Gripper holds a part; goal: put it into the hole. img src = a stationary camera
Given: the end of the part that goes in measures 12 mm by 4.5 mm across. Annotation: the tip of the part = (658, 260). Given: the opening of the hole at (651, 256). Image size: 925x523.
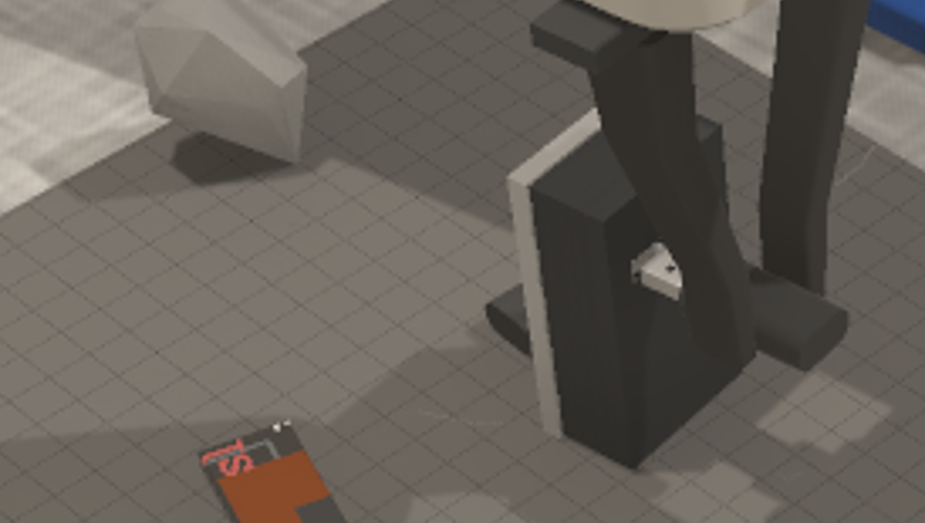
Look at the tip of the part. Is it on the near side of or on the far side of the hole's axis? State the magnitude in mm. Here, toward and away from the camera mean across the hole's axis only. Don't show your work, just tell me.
0 mm
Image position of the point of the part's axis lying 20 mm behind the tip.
(732, 296)
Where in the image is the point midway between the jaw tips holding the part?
(759, 319)
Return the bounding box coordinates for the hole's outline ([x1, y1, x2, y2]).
[631, 232, 670, 281]
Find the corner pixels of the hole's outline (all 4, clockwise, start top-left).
(631, 263), (668, 232), (670, 250), (633, 281)
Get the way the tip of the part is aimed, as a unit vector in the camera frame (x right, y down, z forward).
[-0.83, -0.41, 0.38]
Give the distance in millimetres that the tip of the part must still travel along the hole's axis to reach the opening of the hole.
2 mm
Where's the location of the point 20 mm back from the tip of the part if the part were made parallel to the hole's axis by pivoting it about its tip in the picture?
(732, 296)
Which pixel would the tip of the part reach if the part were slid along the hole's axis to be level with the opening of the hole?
(651, 256)
